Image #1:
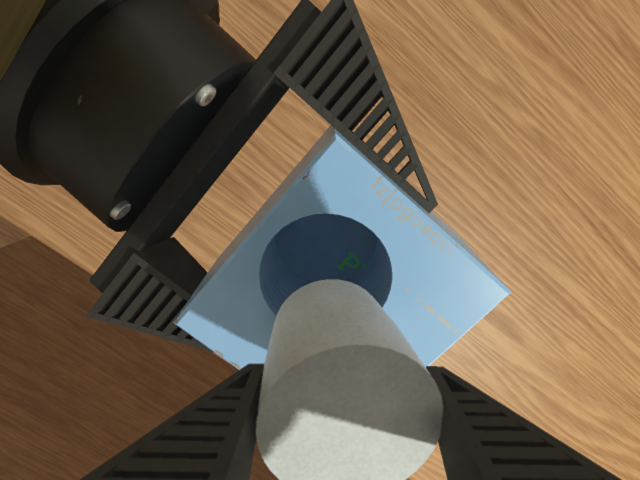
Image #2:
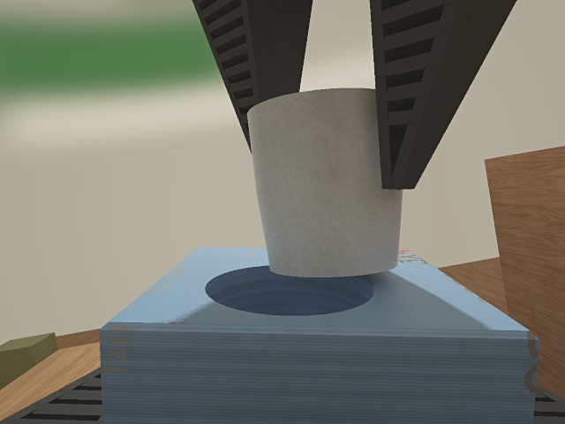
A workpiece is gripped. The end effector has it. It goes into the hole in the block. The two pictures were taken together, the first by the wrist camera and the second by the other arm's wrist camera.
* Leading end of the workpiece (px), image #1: (329, 330)
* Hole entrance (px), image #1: (325, 278)
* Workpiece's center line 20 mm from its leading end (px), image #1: (341, 383)
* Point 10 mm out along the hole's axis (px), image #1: (325, 297)
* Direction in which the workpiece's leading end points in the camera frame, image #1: [-0.10, -0.32, 0.94]
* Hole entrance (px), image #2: (289, 285)
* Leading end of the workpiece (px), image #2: (332, 265)
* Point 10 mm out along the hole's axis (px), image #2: (290, 231)
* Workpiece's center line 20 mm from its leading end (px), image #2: (327, 169)
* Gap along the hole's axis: 2 mm
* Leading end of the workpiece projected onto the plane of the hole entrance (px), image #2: (332, 273)
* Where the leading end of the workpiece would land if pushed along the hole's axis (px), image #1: (329, 326)

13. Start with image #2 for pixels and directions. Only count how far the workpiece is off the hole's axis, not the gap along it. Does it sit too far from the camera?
Yes.

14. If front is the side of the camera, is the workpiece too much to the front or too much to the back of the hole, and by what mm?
Too much to the back, 9 mm.

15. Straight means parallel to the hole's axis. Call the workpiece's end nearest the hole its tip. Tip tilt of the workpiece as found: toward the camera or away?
As found, the tip is tilted 5° toward the camera.

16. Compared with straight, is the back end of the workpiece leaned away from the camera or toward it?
Away from the camera

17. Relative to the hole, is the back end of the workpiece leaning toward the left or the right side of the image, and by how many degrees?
Toward the left side, 4 degrees

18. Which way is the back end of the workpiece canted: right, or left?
It's canted left.

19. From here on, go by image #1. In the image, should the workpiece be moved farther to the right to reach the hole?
No

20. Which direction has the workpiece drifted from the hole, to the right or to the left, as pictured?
It has drifted to the right.

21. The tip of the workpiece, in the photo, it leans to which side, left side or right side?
left

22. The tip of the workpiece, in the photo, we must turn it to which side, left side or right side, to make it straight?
right
